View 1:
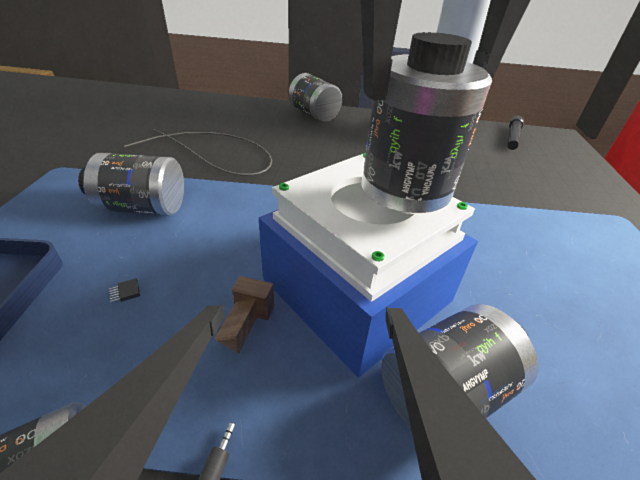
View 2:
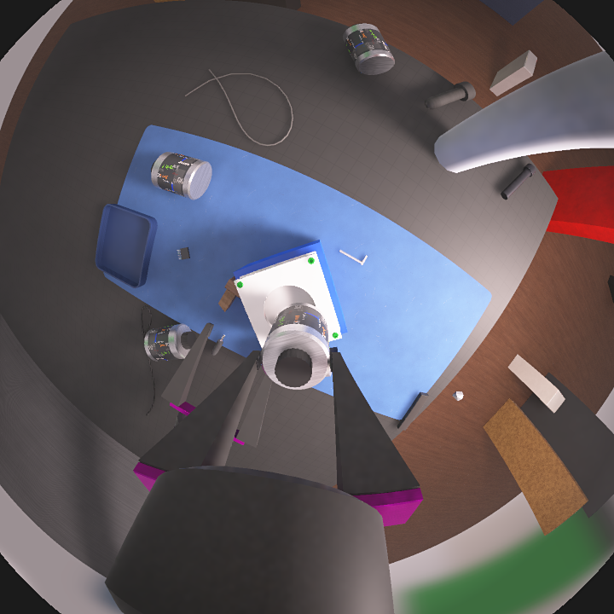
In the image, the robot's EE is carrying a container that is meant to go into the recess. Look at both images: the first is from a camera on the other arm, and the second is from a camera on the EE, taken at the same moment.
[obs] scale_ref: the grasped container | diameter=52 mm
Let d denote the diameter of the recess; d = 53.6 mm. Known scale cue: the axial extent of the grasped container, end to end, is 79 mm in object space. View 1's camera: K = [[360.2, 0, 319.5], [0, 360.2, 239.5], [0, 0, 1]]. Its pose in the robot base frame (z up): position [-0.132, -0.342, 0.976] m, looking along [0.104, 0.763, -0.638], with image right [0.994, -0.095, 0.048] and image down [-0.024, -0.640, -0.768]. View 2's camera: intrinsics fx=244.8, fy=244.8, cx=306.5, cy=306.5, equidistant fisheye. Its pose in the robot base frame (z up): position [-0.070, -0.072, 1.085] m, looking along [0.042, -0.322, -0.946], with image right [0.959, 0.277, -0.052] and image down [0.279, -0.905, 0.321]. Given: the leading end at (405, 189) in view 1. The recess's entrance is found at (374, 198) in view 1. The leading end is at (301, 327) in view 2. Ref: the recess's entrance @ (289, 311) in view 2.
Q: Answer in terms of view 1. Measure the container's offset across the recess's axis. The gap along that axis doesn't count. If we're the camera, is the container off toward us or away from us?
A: toward us
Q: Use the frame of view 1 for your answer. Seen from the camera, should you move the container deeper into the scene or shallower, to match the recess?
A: Deeper
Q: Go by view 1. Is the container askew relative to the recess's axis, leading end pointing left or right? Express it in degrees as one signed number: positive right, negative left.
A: 0
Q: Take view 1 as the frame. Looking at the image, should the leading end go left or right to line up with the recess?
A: left
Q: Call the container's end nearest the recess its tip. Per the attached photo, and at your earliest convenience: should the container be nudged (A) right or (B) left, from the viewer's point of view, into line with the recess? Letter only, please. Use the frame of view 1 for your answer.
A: B
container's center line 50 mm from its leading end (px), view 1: (426, 103)
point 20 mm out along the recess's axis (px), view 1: (379, 169)
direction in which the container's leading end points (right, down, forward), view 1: [-0.05, 0.77, 0.64]
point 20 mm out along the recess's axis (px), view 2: (287, 318)
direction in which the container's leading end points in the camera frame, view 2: [0.05, -0.32, 0.95]
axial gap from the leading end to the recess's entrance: 11 mm
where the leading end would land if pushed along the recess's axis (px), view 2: (301, 322)
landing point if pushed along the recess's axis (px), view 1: (401, 205)
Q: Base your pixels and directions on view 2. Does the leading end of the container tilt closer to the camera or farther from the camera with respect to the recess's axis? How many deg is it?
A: 0°
